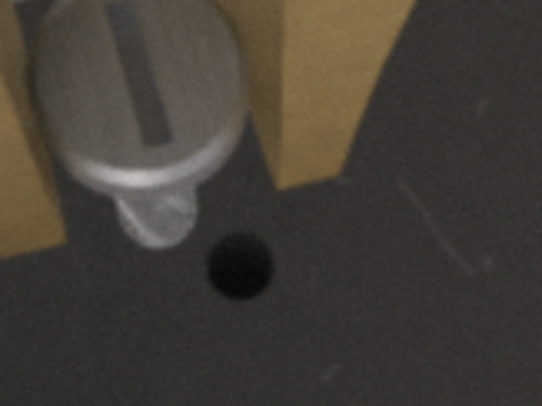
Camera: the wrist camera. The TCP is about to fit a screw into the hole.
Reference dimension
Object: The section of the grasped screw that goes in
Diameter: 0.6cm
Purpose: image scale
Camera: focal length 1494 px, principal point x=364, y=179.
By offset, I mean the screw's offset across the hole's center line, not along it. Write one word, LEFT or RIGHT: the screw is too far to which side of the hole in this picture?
LEFT
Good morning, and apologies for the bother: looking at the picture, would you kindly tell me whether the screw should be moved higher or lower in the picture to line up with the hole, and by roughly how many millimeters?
Lower, by 1.6 mm
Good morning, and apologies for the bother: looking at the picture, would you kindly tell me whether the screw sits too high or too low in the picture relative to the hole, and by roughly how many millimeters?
Too high, by 1.6 mm
